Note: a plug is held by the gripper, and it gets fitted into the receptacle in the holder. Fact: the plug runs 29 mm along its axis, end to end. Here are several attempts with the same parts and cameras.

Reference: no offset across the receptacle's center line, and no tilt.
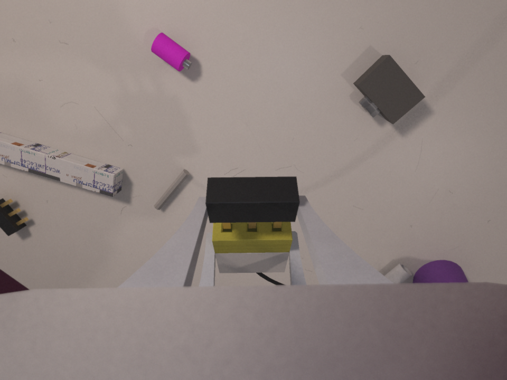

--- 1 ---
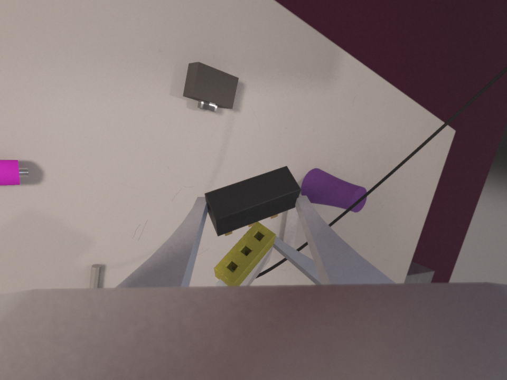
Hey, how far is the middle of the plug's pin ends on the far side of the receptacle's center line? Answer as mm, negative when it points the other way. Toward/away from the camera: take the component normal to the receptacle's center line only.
2
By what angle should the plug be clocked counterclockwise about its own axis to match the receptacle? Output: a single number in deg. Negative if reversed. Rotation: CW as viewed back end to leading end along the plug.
28
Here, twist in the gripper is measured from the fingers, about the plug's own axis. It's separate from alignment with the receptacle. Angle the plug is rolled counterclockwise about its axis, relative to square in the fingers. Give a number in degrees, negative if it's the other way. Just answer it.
23
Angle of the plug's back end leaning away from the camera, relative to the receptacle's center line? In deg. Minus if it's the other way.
-2
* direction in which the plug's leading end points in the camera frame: [-0.04, 0.51, 0.86]

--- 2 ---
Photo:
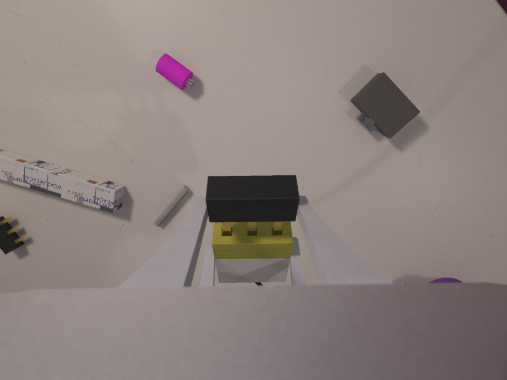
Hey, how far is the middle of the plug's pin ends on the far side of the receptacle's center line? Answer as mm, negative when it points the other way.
0
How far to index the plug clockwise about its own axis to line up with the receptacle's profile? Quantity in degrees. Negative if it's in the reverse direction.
0
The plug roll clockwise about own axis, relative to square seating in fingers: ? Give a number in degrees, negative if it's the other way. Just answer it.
0
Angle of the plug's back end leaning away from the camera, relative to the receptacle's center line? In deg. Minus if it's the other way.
0
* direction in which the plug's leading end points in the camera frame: [0.00, 0.65, 0.76]

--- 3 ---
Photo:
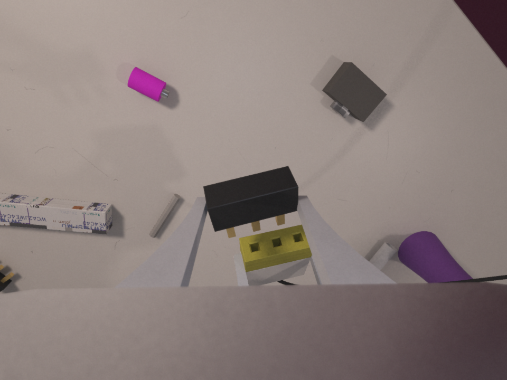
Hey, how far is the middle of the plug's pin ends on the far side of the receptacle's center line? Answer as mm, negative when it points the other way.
-4
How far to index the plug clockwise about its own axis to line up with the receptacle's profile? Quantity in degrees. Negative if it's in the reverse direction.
0
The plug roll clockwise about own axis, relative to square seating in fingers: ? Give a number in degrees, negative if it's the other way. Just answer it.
-12
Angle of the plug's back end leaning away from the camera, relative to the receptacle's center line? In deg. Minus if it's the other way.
6
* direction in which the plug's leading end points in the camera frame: [0.10, 0.66, 0.75]
